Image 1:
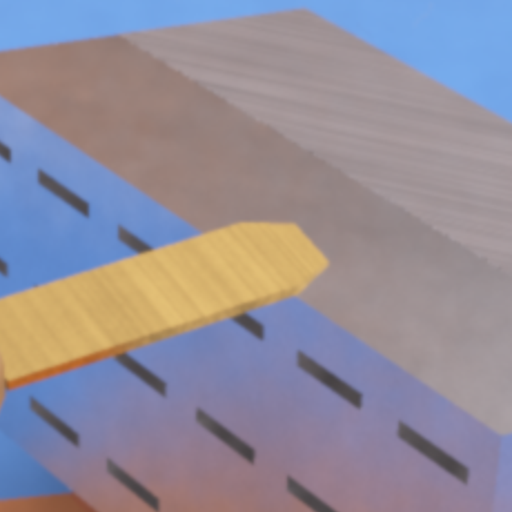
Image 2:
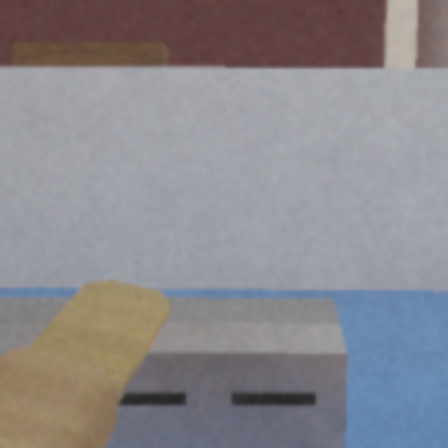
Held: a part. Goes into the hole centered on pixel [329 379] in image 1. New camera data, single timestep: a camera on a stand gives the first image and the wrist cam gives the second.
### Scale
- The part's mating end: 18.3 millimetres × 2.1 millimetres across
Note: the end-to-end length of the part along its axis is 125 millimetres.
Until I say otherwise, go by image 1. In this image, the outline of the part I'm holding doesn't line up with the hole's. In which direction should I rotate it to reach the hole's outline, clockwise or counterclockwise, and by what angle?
Counterclockwise, 12°.
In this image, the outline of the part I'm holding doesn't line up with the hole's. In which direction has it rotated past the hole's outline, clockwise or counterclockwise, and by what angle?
Clockwise, 12°.
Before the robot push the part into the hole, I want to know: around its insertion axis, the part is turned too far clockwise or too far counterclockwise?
Too far clockwise
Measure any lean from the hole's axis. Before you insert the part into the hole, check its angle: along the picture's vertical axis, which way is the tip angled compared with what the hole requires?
Up
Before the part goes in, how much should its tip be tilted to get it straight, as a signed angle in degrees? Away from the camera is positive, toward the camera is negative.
+8°
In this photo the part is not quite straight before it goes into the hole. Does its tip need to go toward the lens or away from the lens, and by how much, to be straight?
Away from the lens, 8°
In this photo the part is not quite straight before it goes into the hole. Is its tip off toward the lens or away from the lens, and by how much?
Toward the lens, 8°
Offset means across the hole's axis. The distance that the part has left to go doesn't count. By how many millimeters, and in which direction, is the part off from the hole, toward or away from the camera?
13.0 mm toward the camera
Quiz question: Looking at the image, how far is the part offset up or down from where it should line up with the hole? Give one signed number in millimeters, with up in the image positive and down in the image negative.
+22.6 mm
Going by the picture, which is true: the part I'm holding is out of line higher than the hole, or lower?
higher
